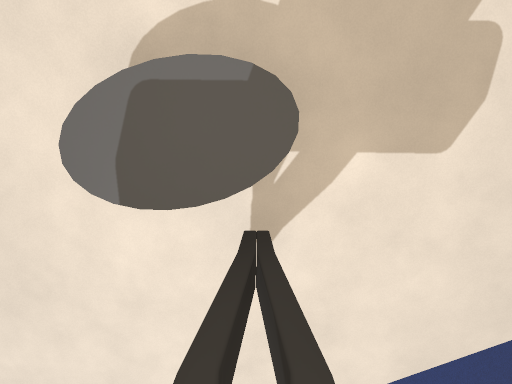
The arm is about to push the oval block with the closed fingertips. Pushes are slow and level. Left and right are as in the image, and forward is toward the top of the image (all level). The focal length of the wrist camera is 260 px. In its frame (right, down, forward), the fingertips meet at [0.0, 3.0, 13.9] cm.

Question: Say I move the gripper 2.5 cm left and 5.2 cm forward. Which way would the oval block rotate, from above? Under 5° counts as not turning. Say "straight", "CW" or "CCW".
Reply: straight

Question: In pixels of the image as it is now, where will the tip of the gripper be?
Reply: [203, 150]

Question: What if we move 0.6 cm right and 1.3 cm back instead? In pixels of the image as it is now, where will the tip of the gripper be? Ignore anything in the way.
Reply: [267, 269]

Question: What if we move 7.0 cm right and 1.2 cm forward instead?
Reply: [390, 228]
